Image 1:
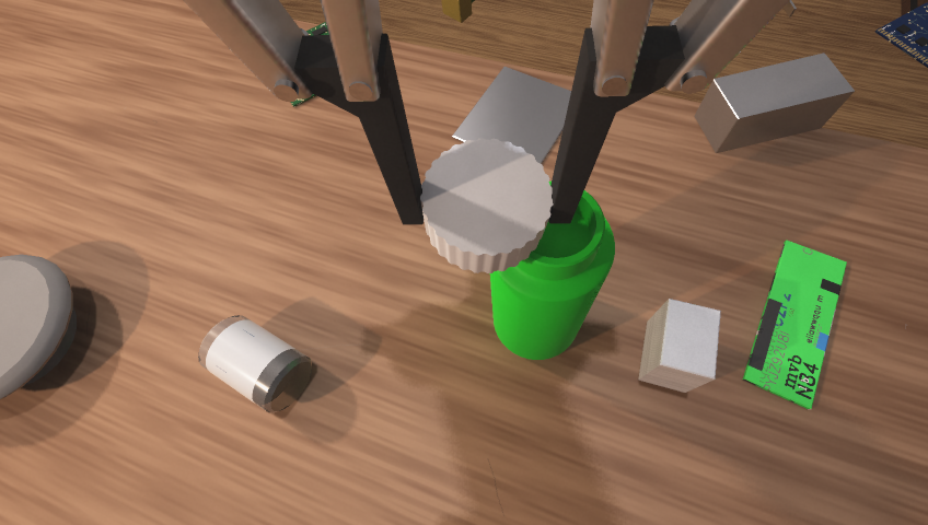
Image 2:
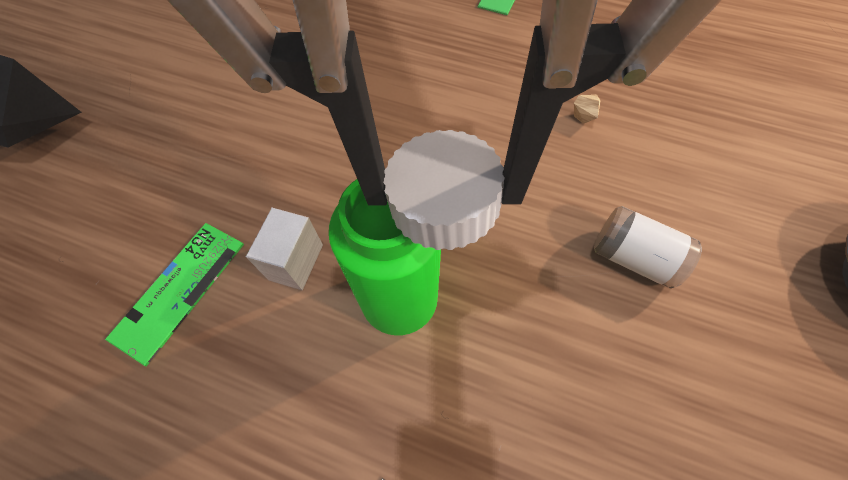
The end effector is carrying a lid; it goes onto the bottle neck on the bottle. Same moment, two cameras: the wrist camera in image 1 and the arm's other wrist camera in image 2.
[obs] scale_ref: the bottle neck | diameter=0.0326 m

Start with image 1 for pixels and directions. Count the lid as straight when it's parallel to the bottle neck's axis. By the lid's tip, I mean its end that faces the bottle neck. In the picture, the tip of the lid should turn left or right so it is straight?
right

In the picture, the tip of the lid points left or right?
left

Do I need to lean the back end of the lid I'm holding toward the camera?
No.
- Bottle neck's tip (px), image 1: (554, 221)
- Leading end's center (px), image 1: (484, 216)
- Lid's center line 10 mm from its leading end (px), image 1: (485, 202)
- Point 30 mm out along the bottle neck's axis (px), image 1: (565, 166)
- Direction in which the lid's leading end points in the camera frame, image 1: [0.00, 0.35, 0.94]
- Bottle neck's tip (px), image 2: (381, 207)
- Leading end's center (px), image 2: (445, 201)
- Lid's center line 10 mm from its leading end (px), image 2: (443, 184)
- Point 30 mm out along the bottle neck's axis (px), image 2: (371, 156)
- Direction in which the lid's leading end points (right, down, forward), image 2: [0.09, 0.50, 0.86]
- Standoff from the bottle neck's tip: 4.2 mm
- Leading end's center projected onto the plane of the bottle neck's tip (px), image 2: (444, 207)
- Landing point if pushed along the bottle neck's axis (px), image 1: (484, 223)
